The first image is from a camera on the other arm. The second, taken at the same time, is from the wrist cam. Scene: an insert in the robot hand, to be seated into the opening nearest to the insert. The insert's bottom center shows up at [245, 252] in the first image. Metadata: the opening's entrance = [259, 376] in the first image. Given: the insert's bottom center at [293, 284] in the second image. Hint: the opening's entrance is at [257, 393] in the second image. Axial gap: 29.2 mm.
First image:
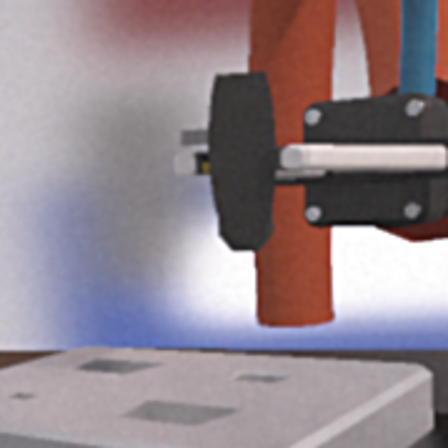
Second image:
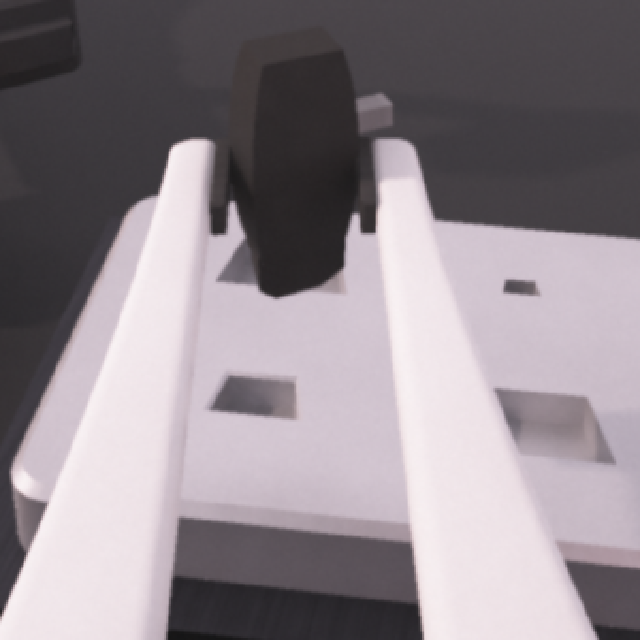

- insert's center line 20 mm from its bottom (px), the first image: [243, 167]
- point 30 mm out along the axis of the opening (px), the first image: [252, 251]
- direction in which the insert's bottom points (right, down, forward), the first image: [0.05, 0.97, 0.23]
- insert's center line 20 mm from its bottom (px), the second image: [293, 174]
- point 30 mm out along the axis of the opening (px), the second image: [260, 247]
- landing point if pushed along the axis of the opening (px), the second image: [288, 430]
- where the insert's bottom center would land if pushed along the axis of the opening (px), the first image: [252, 369]

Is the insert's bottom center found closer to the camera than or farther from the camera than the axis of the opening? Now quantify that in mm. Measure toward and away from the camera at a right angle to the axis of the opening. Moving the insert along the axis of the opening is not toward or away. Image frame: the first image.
9.3 mm farther

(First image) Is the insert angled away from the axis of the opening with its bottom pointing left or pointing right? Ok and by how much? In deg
2° left

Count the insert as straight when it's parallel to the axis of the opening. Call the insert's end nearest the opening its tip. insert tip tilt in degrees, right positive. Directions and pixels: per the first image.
-2

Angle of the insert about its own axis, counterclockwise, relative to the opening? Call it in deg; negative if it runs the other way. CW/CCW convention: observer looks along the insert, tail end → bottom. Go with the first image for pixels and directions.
29
